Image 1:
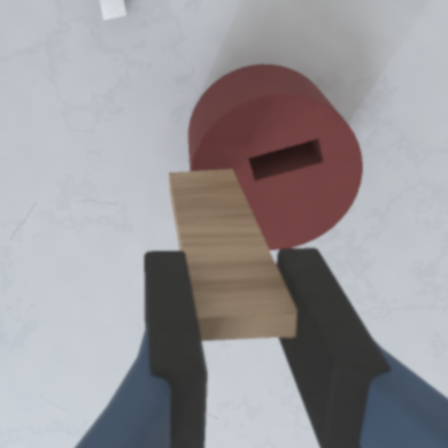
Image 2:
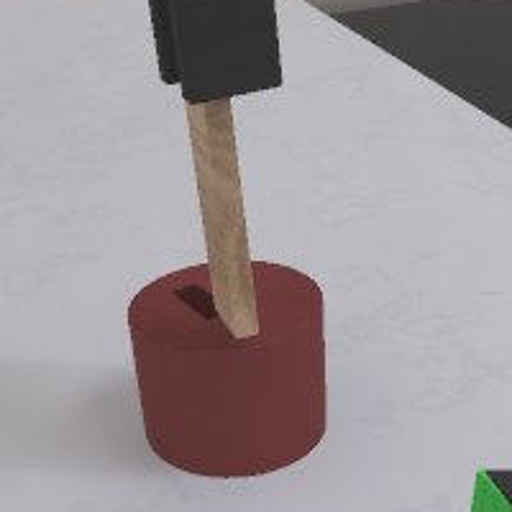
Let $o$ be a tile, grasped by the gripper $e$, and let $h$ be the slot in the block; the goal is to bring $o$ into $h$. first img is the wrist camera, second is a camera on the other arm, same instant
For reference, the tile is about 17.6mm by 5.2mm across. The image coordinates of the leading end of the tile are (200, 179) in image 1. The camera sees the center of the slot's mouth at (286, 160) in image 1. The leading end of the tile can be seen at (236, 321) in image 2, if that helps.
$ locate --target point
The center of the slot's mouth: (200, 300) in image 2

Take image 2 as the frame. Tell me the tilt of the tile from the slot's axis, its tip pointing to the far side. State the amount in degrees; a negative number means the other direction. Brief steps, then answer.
If it were straight, the tile would be seen about 62° from end-on
It's seen about 65° from end-on
Its back end leans 65 - 62 = 3° to the far side, so its tip points to the near side
So: -3
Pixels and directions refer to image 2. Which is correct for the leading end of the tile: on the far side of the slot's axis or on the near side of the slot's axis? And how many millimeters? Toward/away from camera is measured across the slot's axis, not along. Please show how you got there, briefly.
Image 2: tip at (236, 321), slot at (200, 300)
Image 1: tip at (200, 179), slot at (286, 160)
Let g be the gap along the axis, d the offset away from image 2's camera, and s the offset to the right in image 2
s ≈ 7.9 mm
In image 2 it looks -5.6 mm out along the axis: 0.89 g + 0.45 d - 0.01 s = -5.6
In image 1 it looks -23.1 mm across the axis (right is positive): 0.8 d - 0.61 s = -23.1
Solving: g = 5.4 mm, d = -22.9 mm
So: 22.9 mm to the near side
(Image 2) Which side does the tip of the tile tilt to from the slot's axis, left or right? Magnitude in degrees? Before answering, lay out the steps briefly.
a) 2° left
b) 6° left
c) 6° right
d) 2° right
Tip at (236, 321)
30 mm back along its center line: (218, 192)
If it were straight, that would be at (225, 194)
The difference has a component of 6.3 px left
At about 4.84 px/mm, that's 6.3 / 4.84 = 1.3 mm
Its back end leans asin(1.3 / 30) = 2° that way, so its tip points right
So: d
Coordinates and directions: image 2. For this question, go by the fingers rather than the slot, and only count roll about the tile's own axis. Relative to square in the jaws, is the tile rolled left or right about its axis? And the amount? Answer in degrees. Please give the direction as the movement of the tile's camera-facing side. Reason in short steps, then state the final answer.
Across its tip, its midline runs from (225, 324) to (247, 318)
Square in the fingers, that would run from (225, 323) to (247, 319)
So it's rolled about 2° right
So: 2° right
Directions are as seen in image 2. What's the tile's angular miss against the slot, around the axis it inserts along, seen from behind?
15 degrees clockwise
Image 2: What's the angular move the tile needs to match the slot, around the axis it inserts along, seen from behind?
15 degrees counterclockwise
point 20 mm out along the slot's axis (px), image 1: (299, 189)
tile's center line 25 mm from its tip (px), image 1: (212, 217)
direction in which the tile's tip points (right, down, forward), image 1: [0.00, -0.39, 0.92]
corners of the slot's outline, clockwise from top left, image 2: (169, 291), (194, 283), (233, 310), (207, 319)
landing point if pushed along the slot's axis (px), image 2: (238, 342)
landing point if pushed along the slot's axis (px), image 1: (199, 171)
